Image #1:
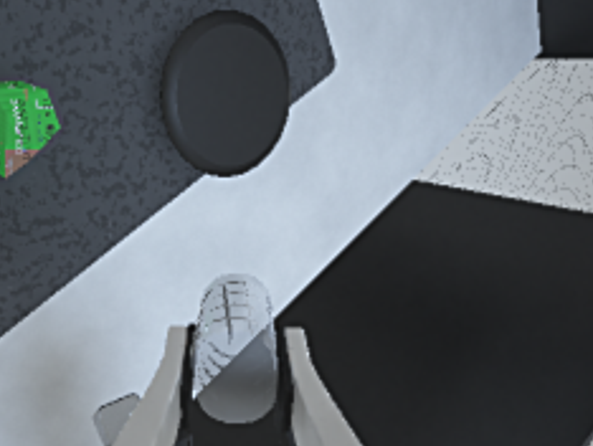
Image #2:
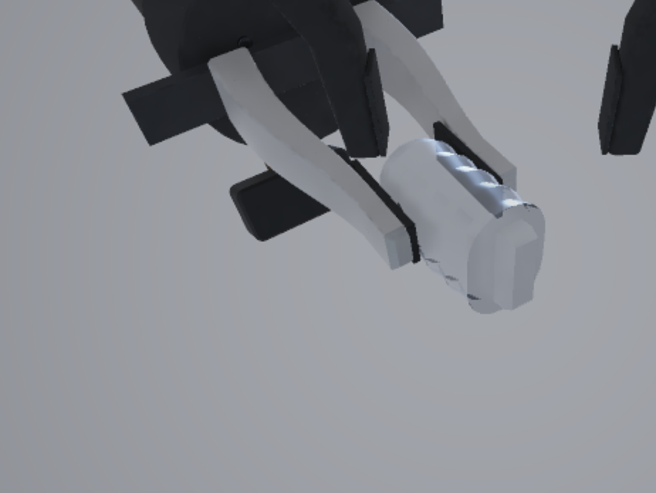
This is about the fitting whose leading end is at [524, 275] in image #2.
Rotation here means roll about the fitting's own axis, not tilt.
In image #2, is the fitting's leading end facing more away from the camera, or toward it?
toward
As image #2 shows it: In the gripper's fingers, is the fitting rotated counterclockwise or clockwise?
clockwise
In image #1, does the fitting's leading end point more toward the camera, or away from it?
away
